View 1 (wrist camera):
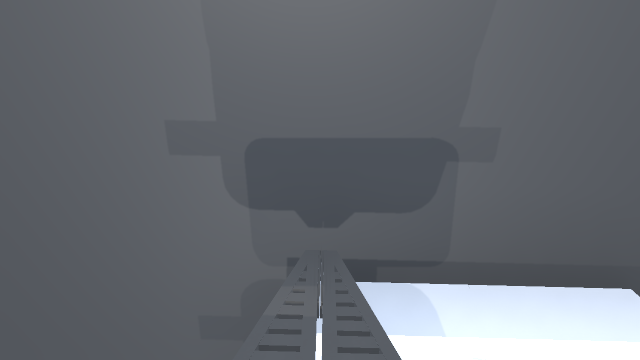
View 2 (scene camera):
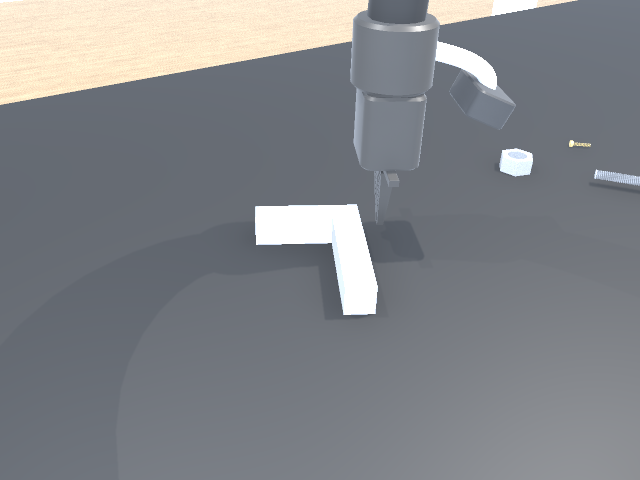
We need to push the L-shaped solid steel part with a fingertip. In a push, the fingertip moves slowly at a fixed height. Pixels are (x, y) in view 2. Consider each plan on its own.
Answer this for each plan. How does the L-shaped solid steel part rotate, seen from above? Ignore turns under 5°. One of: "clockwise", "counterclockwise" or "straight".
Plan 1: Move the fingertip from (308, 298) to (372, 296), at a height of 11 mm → counterclockwise
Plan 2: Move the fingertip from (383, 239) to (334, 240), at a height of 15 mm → straight
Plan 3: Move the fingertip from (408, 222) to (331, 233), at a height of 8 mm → counterclockwise
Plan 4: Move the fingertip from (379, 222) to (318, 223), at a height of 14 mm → counterclockwise
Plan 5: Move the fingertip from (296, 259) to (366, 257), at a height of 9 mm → counterclockwise
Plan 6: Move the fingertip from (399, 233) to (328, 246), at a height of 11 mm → straight
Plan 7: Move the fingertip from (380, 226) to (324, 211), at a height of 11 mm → counterclockwise
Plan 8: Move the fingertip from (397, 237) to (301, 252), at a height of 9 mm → straight
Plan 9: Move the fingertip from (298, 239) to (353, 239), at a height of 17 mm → straight
